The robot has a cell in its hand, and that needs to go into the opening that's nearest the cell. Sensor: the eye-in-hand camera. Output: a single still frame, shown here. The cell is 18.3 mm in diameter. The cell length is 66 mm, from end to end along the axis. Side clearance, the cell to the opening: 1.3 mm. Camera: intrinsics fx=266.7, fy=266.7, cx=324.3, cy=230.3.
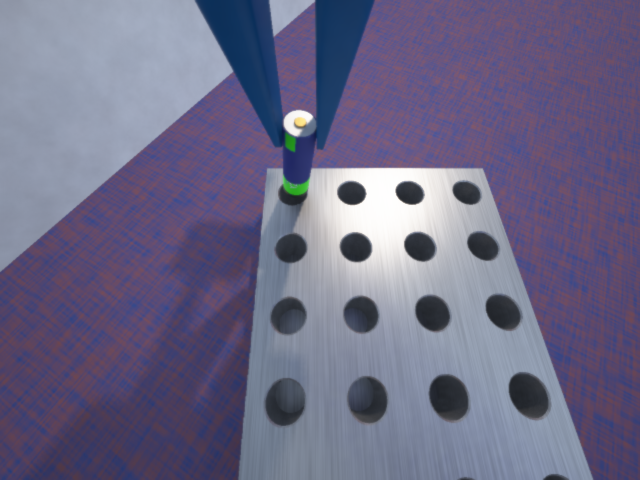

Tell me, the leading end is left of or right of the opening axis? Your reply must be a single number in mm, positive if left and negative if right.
-2.7
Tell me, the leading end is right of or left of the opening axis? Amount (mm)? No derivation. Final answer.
2.7 mm right
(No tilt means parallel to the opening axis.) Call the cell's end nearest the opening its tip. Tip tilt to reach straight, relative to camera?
7° toward the camera.
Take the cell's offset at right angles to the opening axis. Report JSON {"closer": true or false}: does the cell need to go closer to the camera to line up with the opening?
{"closer": true}
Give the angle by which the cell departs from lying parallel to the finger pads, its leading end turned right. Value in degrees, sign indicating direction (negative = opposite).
-7
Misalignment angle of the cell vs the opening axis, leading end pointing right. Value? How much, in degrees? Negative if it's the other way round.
-5
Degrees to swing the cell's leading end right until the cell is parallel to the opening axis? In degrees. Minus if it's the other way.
5
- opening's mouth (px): [292, 192]
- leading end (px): [295, 187]
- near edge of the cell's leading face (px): [297, 198]
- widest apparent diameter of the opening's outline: 28 px
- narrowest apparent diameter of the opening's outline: 23 px
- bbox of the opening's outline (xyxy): [278, 181, 306, 204]
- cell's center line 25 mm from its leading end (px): [297, 167]
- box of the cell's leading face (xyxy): [283, 176, 308, 198]
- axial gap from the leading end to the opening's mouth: 4.4 mm
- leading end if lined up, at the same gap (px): [292, 189]
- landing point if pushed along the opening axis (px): [296, 190]
